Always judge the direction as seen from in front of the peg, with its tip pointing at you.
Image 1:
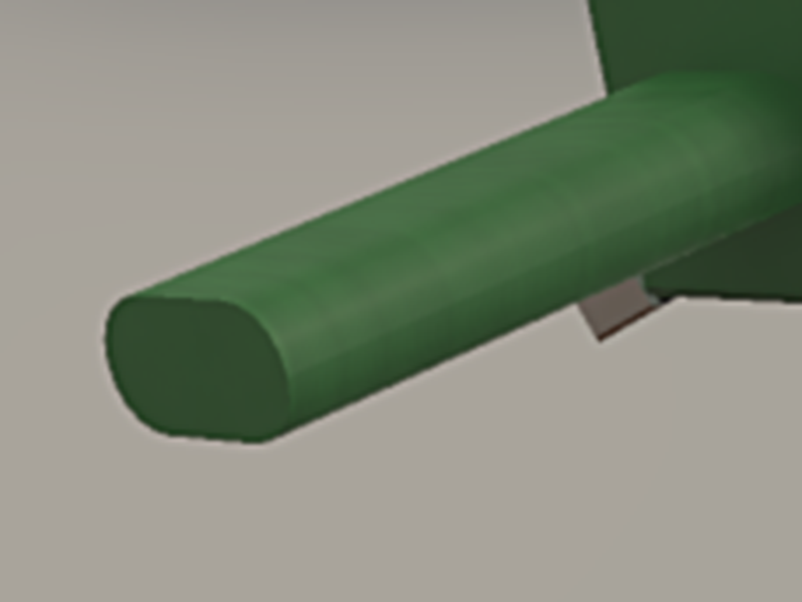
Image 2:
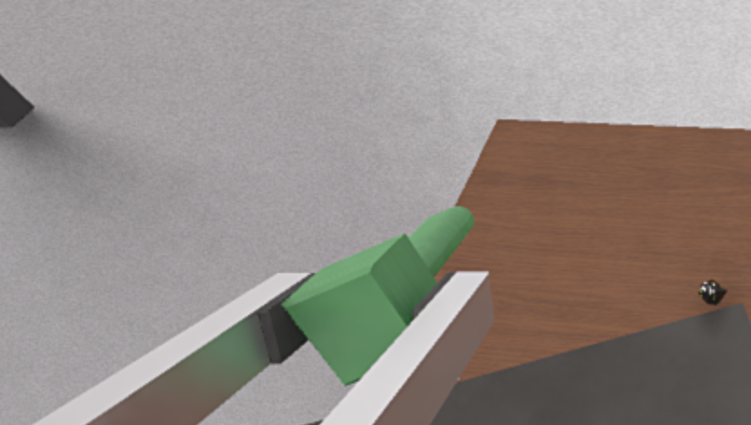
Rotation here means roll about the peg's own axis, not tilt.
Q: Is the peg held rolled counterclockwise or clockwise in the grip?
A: Clockwise
